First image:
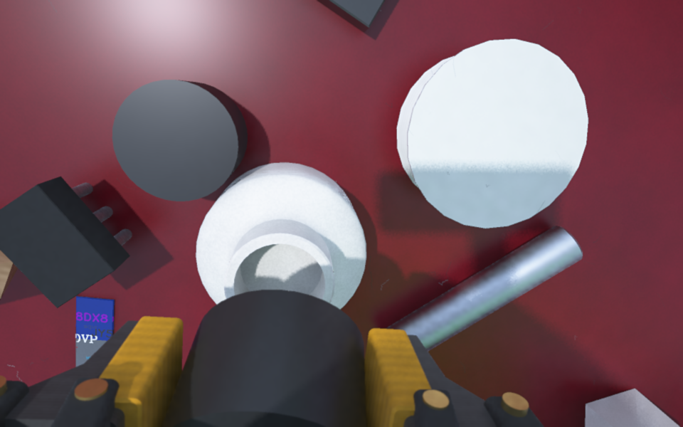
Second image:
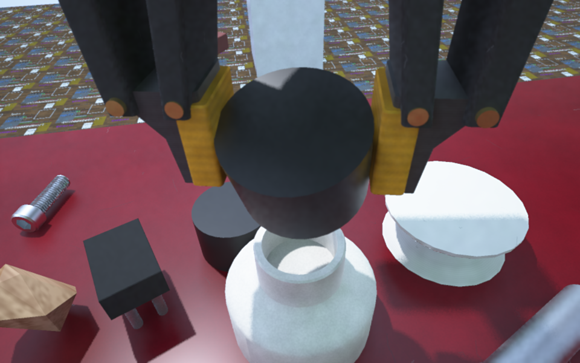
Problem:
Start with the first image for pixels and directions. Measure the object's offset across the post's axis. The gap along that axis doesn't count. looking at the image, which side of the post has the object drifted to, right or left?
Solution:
right
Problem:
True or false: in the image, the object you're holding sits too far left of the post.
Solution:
False
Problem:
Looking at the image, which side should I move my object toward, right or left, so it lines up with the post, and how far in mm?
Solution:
Left, 1.9 mm
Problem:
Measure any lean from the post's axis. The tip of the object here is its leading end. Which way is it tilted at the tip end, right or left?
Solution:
right
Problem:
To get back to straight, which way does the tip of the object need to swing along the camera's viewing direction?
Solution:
Away from the camera
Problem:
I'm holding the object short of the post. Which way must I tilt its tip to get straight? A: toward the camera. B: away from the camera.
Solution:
B
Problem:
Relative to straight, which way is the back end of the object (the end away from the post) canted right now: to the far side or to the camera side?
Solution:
Far side
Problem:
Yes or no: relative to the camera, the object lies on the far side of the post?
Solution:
Yes
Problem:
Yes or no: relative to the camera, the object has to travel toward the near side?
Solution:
Yes
